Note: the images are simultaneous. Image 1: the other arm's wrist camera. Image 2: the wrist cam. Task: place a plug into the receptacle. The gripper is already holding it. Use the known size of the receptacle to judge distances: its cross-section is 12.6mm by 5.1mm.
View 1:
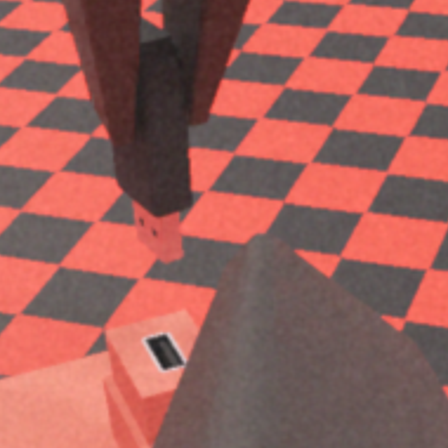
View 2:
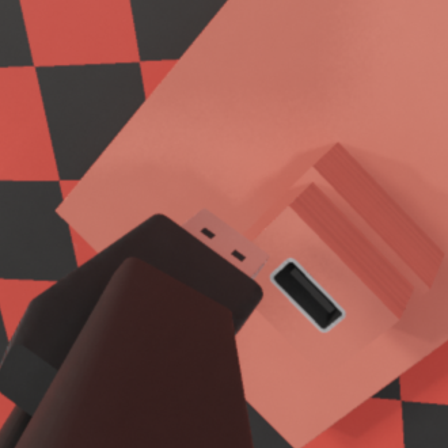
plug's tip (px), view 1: [159, 248]
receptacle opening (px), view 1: [164, 351]
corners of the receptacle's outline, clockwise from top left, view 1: [144, 339], [166, 333], [186, 364], [163, 371]
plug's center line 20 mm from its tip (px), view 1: [151, 159]
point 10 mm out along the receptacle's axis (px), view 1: [159, 311]
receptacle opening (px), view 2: [307, 295]
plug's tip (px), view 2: [230, 242]
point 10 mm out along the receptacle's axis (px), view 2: [288, 322]
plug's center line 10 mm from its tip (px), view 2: [203, 267]
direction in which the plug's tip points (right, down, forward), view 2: [0.27, -0.38, 0.89]
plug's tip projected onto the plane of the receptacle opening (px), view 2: [265, 209]
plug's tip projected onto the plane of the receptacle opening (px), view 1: [167, 308]
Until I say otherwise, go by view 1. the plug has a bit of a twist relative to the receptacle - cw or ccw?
ccw
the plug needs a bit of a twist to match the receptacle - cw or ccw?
cw
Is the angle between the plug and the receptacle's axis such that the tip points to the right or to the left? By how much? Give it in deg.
1.4° left
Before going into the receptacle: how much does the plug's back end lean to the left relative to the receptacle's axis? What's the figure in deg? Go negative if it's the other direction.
-1.4
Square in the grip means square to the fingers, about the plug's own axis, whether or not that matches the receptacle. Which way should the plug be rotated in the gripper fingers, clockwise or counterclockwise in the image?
Clockwise
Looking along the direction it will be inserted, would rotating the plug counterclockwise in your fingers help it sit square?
No
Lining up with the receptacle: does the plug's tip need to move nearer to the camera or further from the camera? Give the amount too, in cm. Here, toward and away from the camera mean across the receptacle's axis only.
1.62 cm nearer
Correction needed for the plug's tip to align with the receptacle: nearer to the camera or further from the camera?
nearer
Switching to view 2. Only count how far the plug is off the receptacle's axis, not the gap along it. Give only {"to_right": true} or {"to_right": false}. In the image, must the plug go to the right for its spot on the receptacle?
{"to_right": true}
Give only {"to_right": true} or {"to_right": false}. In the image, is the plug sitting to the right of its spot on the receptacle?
{"to_right": false}
